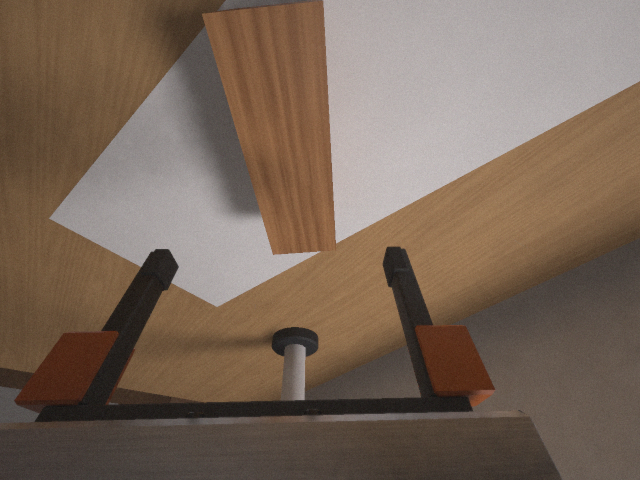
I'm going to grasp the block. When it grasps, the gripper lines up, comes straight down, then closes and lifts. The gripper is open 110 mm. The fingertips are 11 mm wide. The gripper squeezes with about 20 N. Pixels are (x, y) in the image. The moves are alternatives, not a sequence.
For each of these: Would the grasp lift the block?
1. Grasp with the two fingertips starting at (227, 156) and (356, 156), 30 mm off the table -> Yes
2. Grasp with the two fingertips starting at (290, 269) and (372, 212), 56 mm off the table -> No
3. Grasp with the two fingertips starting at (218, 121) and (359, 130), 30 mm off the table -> Yes
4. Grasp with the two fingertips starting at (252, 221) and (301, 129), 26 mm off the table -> No
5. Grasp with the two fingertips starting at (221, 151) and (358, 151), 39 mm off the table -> Yes
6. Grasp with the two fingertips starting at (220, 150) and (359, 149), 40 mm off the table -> Yes
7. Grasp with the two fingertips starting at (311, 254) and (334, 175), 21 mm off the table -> No
